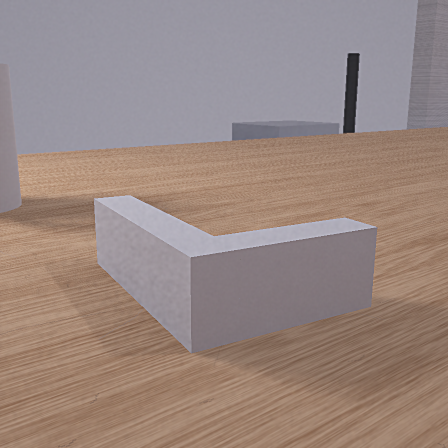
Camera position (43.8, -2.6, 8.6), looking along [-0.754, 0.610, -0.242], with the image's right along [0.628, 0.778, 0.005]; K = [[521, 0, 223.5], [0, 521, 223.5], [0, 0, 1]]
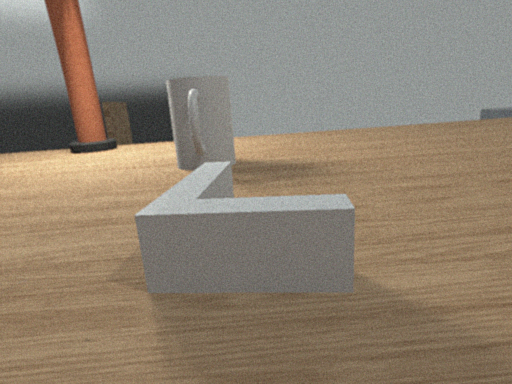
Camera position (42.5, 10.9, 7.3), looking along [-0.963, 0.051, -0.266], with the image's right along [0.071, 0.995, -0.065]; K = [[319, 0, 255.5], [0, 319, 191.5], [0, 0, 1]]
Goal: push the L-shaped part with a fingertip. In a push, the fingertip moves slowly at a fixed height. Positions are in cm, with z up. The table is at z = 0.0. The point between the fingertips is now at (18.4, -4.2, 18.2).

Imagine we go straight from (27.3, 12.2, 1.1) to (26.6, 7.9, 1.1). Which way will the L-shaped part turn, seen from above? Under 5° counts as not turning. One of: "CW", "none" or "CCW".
none
